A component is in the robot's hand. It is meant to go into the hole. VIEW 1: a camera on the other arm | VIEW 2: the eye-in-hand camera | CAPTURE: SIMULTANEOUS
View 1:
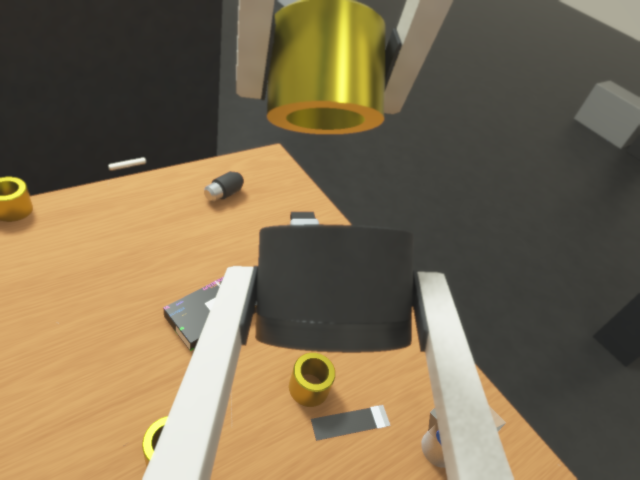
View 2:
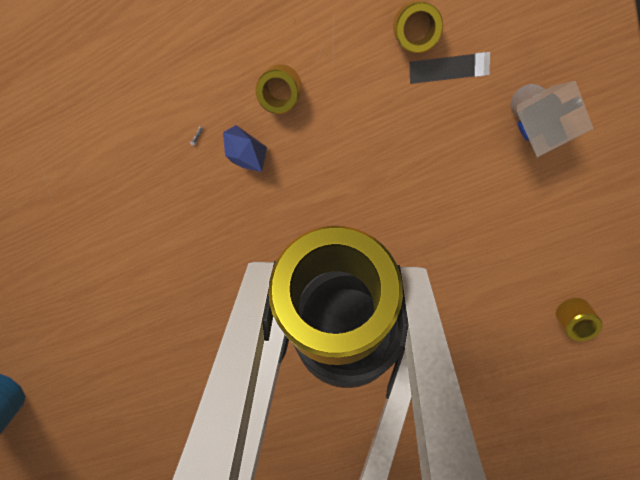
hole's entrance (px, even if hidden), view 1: (336, 231)
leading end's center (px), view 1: (325, 119)
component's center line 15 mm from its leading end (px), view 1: (326, 62)
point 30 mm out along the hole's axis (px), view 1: (339, 120)
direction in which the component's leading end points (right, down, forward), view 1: [-0.02, 1.00, -0.02]
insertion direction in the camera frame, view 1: [-0.03, 1.00, -0.06]
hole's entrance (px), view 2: (349, 319)
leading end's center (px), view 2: (336, 307)
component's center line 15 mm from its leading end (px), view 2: (335, 296)
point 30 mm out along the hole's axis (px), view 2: (352, 298)
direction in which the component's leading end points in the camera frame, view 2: [0.04, 0.32, 0.95]
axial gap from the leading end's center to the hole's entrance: 0.0289 m
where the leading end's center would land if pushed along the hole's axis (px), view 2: (335, 326)
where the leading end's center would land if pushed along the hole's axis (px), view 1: (322, 230)
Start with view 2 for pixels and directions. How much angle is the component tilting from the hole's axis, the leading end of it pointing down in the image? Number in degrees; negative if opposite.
-2
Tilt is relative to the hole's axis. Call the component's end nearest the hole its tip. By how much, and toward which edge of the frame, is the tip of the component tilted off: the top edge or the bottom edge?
2° toward the top edge
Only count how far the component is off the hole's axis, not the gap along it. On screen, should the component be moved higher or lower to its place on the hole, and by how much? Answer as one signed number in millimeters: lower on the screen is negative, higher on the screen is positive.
+2.3 mm
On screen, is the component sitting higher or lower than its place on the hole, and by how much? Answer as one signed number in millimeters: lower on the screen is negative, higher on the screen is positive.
-2.3 mm
